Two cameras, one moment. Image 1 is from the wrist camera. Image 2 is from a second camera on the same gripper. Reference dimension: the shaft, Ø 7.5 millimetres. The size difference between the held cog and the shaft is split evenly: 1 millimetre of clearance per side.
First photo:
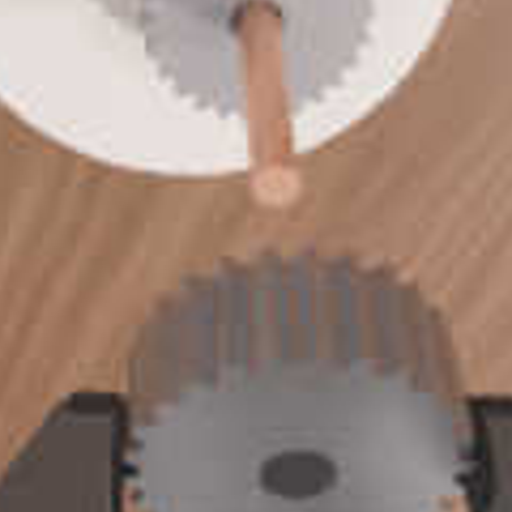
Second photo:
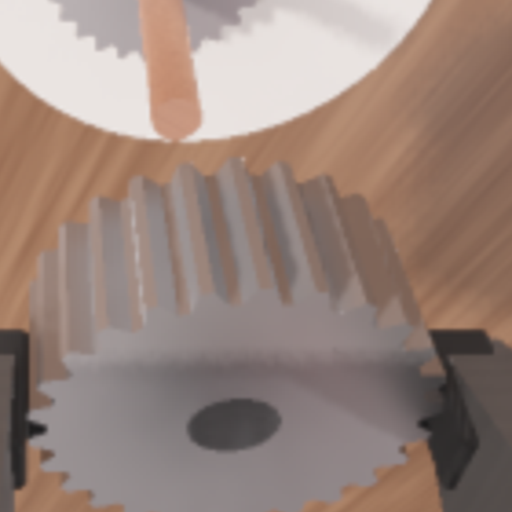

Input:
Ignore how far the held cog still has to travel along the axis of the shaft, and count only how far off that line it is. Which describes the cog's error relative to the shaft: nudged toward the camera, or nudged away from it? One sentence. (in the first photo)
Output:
It's nudged away from the camera.
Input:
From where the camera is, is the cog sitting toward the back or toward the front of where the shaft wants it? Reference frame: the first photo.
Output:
back
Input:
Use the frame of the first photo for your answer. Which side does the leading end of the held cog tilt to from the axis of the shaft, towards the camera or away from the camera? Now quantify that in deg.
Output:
Away, 1°
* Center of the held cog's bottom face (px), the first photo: (289, 369)
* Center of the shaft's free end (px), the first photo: (276, 186)
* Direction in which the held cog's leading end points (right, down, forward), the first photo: [-0.01, -0.76, 0.64]
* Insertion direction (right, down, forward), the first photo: [-0.03, -0.77, 0.64]
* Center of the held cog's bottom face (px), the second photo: (210, 297)
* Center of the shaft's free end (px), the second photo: (177, 119)
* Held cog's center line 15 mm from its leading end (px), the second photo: (230, 407)
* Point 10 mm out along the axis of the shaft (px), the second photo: (183, 164)
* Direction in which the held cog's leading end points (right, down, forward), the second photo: [-0.03, -0.69, 0.72]
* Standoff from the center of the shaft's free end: 35.6 mm
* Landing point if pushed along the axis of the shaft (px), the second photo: (182, 110)
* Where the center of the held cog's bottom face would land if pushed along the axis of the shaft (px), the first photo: (270, 195)
